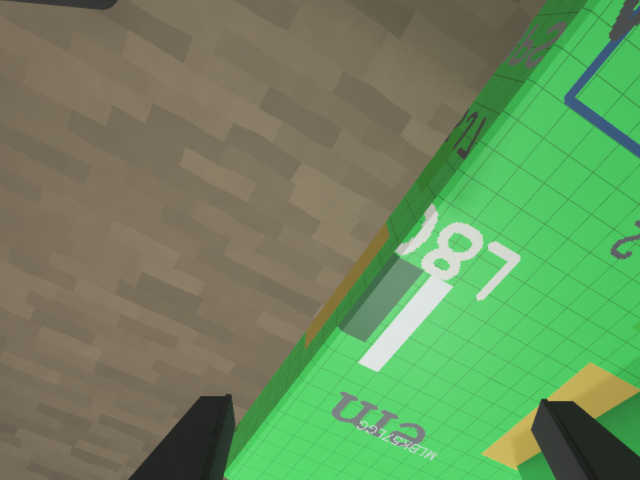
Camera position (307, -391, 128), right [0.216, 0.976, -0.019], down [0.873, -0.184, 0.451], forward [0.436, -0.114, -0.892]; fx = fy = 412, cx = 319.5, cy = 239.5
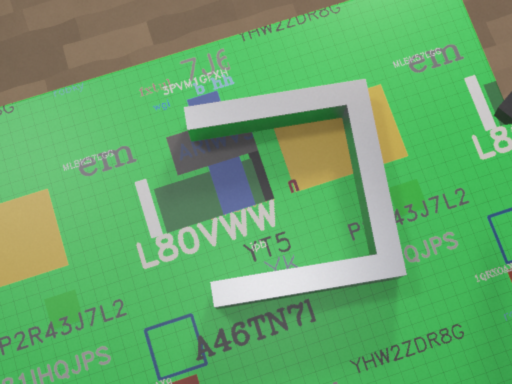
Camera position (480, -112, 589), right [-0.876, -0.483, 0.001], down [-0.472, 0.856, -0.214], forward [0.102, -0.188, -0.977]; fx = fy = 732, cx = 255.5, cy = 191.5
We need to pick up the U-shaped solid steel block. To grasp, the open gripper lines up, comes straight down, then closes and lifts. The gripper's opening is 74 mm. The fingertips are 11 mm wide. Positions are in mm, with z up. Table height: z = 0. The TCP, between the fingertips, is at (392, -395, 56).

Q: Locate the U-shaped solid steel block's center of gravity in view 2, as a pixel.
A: (314, 189)
